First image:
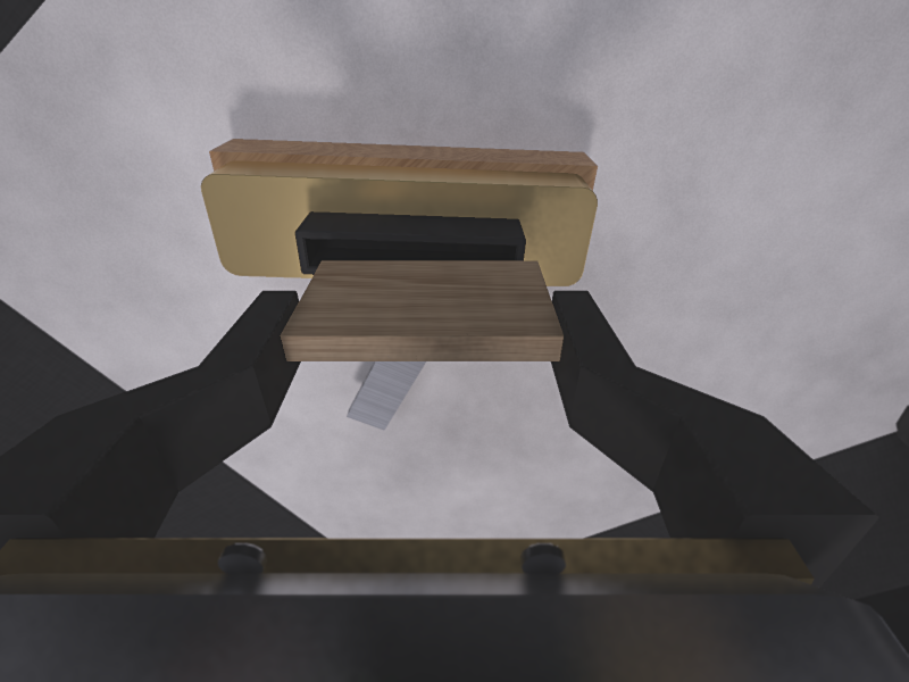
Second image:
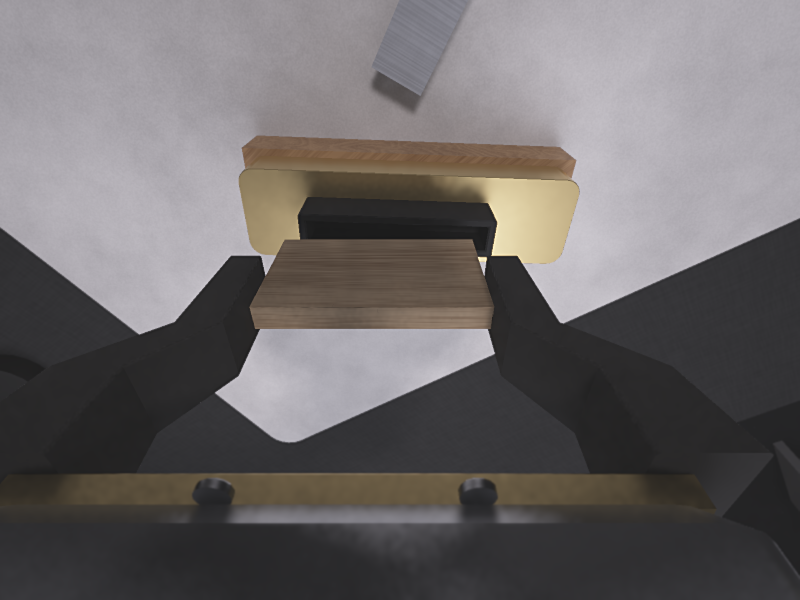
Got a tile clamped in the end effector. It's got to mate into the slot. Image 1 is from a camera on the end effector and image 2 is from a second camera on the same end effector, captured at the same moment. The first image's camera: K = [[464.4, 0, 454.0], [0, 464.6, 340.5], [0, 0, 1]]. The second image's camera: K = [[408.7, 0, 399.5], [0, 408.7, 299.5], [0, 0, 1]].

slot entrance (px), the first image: (411, 257)
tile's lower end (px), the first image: (430, 271)
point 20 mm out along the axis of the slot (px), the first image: (405, 288)
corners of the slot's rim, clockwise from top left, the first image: (304, 239), (516, 246), (513, 273), (308, 267)
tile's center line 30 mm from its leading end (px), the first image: (424, 329)
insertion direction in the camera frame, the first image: [0.00, -0.57, 0.82]
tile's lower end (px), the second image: (378, 248)
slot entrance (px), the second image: (397, 236)
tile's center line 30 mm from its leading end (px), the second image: (374, 300)
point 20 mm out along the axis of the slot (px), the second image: (397, 265)
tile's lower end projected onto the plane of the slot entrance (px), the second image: (379, 236)
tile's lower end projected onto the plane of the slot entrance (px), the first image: (431, 257)
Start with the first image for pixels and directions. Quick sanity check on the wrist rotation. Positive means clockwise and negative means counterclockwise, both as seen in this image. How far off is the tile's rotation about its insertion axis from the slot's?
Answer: -2°
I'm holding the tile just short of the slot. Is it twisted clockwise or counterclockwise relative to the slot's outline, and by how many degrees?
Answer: Counterclockwise, 2 degrees.
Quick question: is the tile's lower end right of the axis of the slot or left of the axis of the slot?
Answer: right
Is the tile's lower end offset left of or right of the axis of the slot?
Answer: right
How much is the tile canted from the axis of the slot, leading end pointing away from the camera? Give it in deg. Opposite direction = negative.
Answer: 0
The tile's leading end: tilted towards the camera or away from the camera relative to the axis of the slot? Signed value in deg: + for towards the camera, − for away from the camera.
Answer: 0
